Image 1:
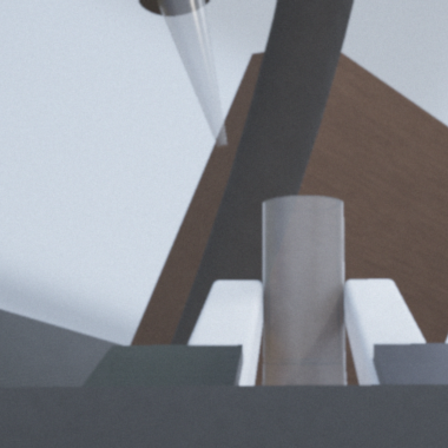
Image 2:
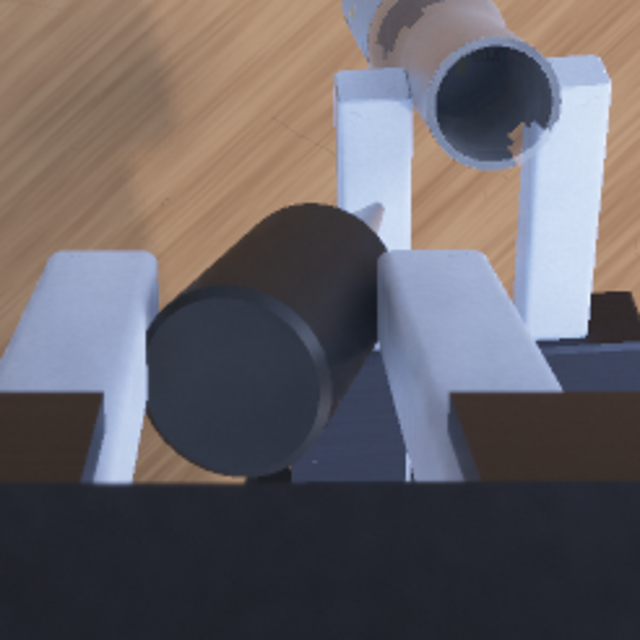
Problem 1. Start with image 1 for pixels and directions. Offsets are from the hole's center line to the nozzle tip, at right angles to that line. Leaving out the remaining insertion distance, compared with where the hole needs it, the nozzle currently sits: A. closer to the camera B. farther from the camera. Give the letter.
A

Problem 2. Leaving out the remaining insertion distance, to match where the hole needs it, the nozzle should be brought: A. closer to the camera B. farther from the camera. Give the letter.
B

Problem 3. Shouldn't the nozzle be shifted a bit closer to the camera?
No

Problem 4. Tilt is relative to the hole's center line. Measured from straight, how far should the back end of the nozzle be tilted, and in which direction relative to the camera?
2°, toward the camera

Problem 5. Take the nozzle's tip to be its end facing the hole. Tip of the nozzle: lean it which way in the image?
Left

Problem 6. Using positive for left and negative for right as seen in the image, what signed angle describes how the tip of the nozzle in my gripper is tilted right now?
-15°

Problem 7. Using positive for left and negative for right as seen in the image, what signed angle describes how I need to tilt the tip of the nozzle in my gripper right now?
15°

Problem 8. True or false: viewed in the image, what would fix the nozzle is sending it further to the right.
True

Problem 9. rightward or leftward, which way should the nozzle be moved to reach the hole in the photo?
rightward
